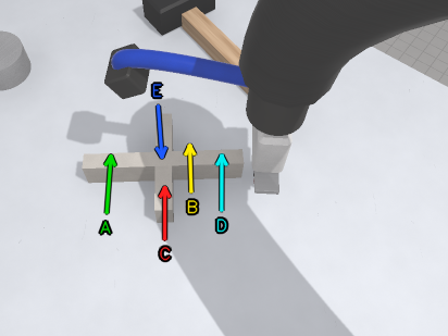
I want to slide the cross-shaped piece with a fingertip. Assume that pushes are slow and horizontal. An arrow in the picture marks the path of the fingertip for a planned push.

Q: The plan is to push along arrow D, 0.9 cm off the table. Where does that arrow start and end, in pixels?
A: From (221, 210) to (221, 155)

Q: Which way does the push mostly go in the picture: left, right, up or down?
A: up

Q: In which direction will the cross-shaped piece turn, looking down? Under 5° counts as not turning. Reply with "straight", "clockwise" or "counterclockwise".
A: counterclockwise
